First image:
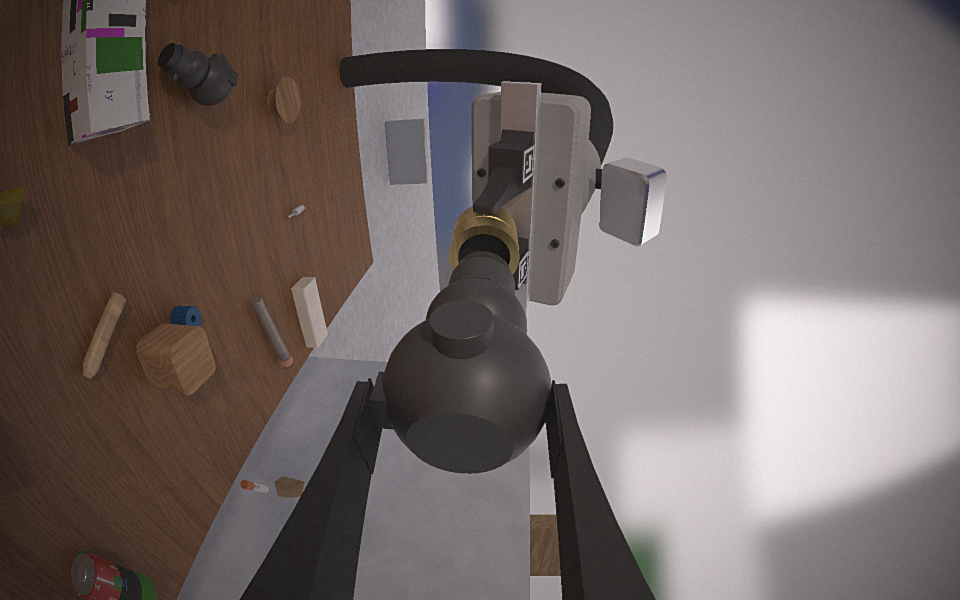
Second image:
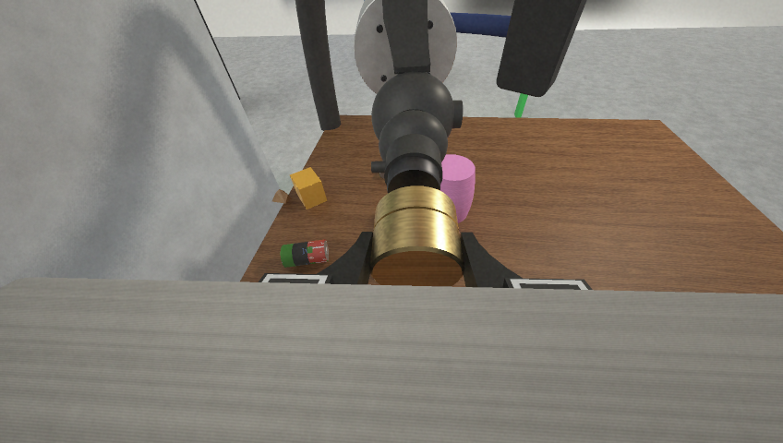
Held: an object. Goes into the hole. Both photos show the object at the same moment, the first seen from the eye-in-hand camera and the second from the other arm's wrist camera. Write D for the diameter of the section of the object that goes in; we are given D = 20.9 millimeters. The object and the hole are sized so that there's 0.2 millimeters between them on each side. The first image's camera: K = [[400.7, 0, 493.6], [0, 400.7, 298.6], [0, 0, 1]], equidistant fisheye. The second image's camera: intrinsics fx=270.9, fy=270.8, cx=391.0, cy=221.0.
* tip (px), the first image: (483, 274)
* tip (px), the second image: (413, 190)
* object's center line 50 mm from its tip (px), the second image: (412, 126)
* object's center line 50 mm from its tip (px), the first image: (470, 367)
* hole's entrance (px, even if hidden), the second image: (415, 215)
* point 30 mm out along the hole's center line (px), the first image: (482, 300)
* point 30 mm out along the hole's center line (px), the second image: (413, 162)
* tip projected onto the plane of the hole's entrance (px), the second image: (413, 214)
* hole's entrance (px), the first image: (484, 257)

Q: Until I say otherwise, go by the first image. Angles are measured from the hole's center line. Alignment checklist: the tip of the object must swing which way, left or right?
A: left

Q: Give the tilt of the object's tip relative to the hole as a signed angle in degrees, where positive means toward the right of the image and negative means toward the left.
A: +3°
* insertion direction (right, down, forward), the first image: [0.00, -0.57, 0.82]
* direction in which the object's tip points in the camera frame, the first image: [0.05, -0.56, 0.82]
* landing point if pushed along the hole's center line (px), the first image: (484, 258)

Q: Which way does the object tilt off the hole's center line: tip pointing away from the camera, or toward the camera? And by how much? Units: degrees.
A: 0°

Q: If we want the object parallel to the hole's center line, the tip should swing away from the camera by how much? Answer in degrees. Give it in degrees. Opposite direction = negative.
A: 0
